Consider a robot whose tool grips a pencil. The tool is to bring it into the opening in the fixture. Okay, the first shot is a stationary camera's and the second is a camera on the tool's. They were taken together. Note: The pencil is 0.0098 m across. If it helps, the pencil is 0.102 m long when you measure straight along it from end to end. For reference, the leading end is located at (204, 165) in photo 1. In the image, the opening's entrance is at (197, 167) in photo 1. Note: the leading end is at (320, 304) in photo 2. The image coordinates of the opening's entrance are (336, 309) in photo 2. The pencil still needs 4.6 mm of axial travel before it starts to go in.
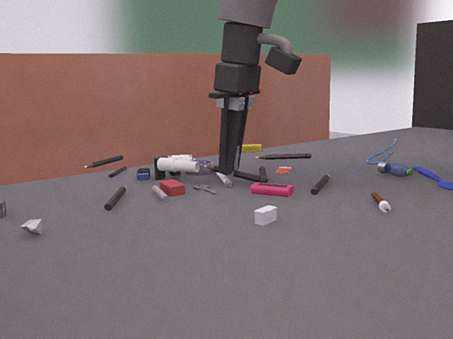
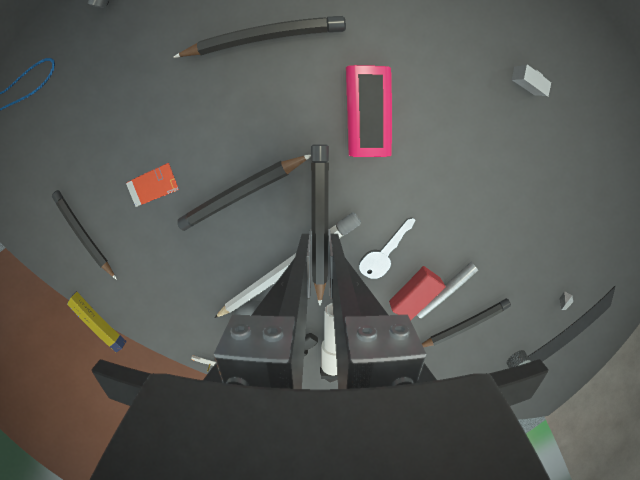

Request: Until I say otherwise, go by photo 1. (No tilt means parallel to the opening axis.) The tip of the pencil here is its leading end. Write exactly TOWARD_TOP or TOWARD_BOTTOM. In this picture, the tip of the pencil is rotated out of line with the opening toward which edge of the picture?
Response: TOWARD_TOP

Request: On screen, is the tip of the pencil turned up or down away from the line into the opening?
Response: up

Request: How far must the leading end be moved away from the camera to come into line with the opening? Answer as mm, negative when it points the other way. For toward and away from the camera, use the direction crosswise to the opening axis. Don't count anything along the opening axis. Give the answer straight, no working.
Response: -10.8

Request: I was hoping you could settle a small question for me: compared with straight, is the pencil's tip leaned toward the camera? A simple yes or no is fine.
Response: Yes

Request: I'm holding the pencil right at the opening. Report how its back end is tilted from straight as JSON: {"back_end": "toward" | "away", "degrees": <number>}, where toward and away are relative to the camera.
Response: {"back_end": "away", "degrees": 1.8}
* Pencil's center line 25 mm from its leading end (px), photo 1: (218, 169)
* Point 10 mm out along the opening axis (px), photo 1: (203, 167)
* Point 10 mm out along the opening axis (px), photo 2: (337, 298)
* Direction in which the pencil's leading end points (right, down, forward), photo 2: [0.00, 0.94, 0.33]
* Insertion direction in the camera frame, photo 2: [0.00, 0.89, 0.46]
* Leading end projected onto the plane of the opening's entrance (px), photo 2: (320, 310)
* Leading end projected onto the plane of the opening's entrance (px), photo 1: (201, 165)

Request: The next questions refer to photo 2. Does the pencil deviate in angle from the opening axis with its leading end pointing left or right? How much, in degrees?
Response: 0.3° right
